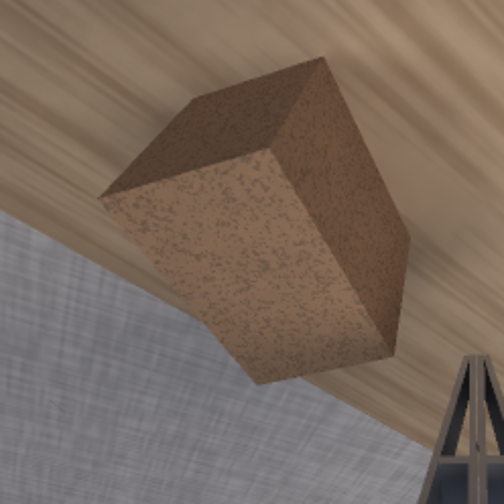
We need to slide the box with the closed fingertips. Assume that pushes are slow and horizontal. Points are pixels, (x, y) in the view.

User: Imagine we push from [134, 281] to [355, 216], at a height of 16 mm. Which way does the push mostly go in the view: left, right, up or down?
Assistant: right

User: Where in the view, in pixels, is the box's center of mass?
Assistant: [289, 222]

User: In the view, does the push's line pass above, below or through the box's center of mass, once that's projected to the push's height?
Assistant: Below it

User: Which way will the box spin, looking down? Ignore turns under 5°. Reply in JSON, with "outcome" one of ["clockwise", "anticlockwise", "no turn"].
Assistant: {"outcome": "anticlockwise"}
